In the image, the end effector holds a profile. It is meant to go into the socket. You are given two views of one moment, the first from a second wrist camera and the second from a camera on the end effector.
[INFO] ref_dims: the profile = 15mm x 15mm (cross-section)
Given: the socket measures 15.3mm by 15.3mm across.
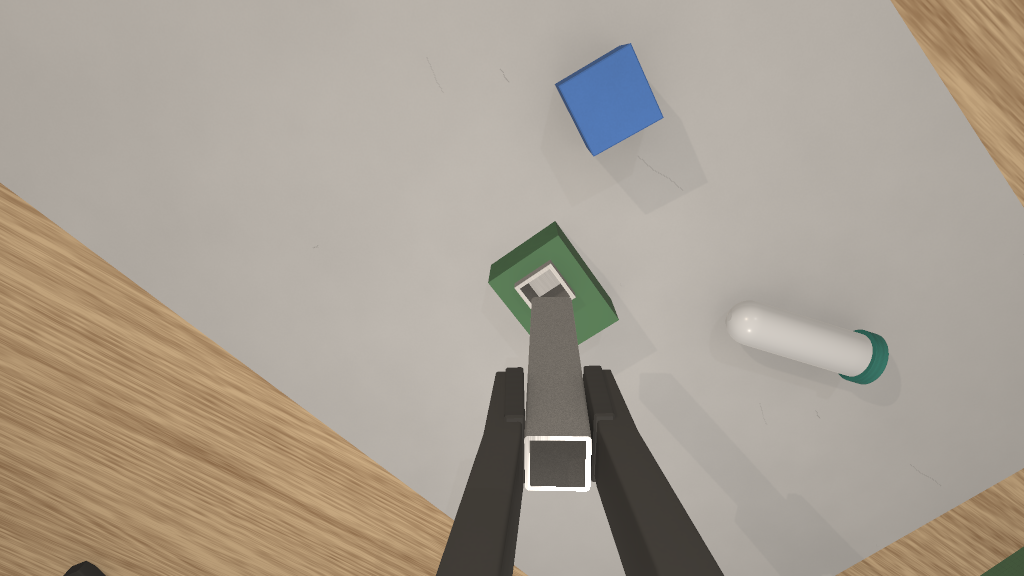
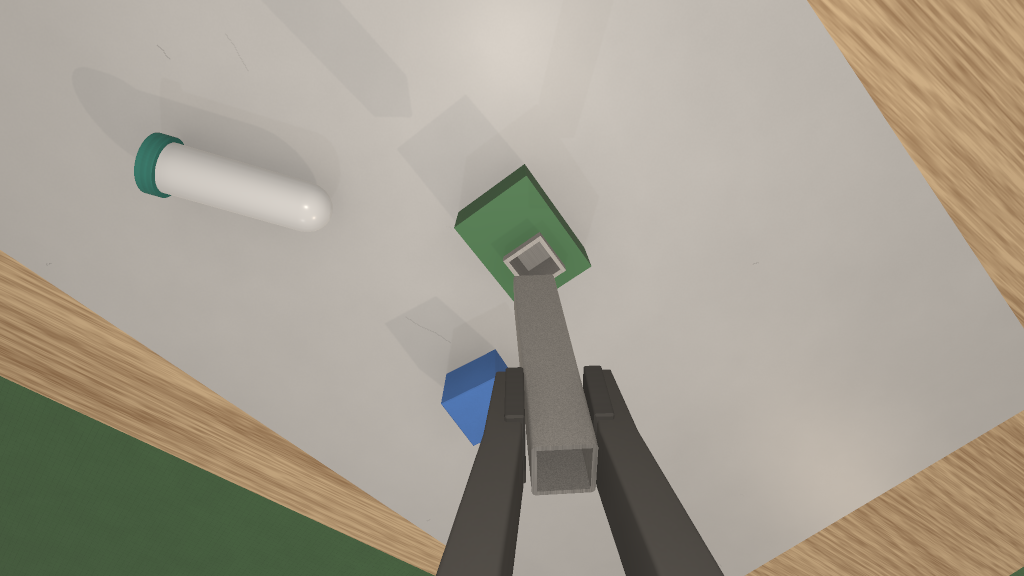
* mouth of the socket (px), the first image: (545, 292)
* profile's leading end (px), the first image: (551, 315)
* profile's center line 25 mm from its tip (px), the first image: (552, 344)
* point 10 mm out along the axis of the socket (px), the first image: (546, 302)
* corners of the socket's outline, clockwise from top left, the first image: (519, 288), (549, 268), (570, 296), (540, 315)
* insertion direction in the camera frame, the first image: [0.01, -0.38, 0.92]
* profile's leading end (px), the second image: (533, 293)
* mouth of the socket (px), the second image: (534, 265)
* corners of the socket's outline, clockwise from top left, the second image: (508, 262), (539, 241), (560, 269), (530, 289)
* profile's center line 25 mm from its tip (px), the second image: (539, 328)
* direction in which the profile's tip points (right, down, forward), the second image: [-0.05, -0.46, 0.89]
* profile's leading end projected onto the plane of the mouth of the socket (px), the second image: (531, 268)
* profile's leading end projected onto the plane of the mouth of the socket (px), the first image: (548, 290)

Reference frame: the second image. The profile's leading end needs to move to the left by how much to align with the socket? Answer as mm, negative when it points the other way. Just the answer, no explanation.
-1.6

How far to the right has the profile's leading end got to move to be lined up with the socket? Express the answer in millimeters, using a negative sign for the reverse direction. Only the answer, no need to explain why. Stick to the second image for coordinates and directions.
+1.6

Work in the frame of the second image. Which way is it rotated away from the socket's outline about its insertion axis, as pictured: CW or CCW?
CW

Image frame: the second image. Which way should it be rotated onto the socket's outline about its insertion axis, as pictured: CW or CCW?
CCW

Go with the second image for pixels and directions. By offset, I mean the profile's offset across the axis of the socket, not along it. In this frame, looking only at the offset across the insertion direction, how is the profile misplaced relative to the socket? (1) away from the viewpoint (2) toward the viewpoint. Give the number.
1

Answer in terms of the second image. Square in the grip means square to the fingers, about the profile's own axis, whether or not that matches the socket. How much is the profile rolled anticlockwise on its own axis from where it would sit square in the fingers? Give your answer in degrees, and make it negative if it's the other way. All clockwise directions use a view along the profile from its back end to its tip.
0

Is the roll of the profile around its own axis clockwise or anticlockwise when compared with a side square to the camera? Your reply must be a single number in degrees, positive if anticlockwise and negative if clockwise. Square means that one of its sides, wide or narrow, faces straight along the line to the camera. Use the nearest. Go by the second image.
-8

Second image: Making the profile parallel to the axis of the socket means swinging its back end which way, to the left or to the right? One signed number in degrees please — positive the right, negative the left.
-2

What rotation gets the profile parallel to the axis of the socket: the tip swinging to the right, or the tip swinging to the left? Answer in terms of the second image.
right

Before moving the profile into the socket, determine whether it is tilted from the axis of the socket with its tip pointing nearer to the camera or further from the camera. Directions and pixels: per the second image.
nearer
